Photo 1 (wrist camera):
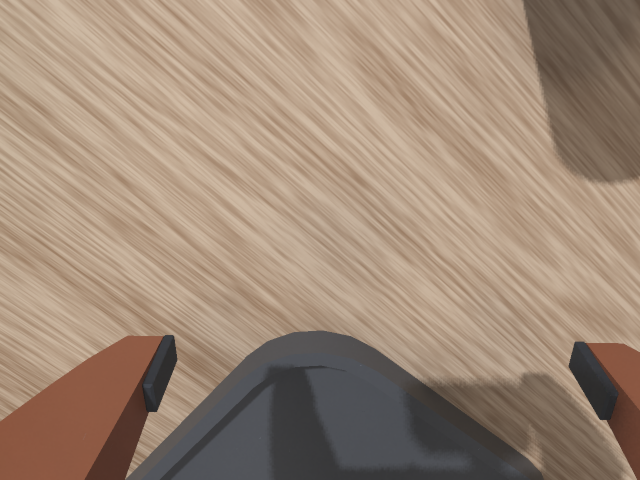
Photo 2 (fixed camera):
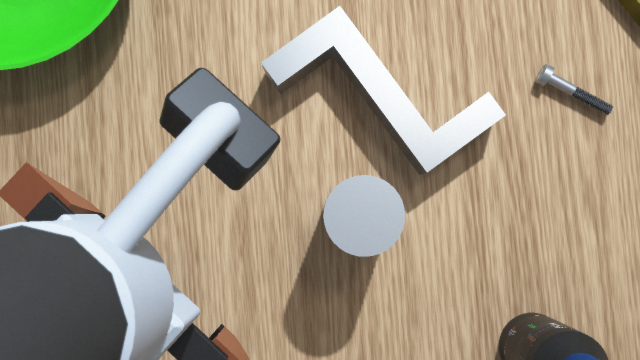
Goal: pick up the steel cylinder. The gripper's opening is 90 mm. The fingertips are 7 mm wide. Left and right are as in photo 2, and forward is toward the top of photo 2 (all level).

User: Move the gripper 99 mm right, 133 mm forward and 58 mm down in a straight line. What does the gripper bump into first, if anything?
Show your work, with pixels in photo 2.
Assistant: Path of the gripper's tip: (159, 274) to (331, 63)
Height above the table: 97 mm to 39 mm
After 82 mm, a finger hits the steel cylinder at (328, 234).
Answer: The steel cylinder
